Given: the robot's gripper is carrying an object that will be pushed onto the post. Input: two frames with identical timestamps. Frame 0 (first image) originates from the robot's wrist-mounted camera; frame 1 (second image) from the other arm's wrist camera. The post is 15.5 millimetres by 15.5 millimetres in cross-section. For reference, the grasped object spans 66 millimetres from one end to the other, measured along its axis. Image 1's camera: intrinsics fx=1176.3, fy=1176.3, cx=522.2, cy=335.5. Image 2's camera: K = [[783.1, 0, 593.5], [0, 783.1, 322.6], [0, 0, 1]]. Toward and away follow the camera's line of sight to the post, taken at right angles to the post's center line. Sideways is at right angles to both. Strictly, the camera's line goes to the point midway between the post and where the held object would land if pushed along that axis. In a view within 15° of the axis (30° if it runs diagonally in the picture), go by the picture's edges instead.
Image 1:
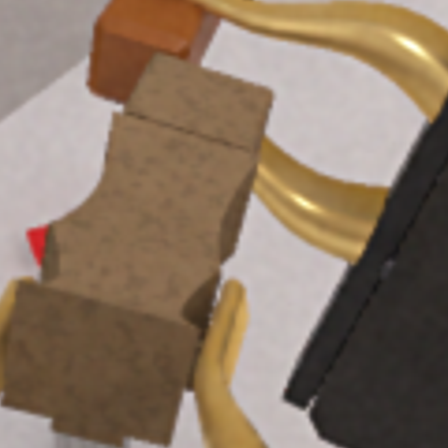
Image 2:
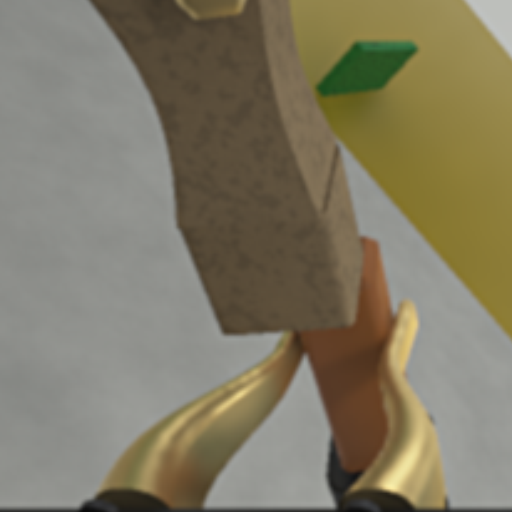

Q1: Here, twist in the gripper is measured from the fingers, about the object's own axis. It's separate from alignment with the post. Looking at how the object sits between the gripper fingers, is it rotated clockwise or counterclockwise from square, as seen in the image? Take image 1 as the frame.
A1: Clockwise
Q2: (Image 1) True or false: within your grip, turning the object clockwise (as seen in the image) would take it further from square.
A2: True
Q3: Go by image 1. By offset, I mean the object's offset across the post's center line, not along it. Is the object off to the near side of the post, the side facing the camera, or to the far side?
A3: far
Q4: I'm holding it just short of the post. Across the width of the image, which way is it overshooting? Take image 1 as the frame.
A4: To the right.
